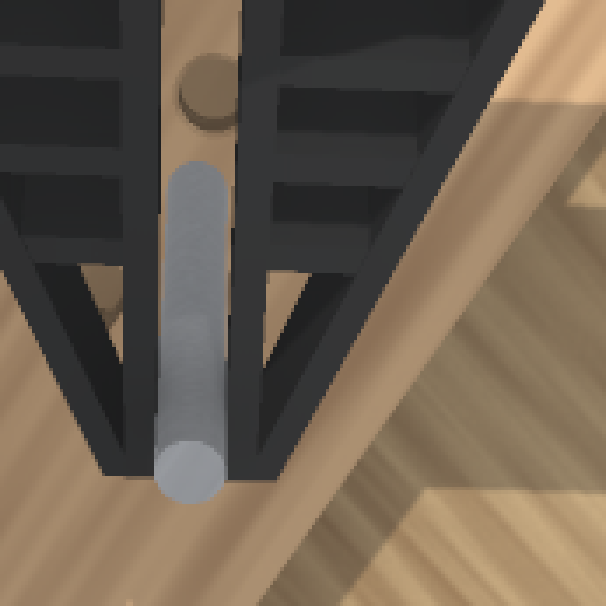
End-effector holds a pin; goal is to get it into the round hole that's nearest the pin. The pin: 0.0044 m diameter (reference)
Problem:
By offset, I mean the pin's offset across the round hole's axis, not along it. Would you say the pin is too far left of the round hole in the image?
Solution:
Yes
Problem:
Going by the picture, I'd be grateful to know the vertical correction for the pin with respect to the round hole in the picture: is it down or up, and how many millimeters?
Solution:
Up, 2 mm
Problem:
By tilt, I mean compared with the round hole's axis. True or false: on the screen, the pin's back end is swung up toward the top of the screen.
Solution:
False
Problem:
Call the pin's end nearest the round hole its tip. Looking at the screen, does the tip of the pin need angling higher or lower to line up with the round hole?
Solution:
Lower
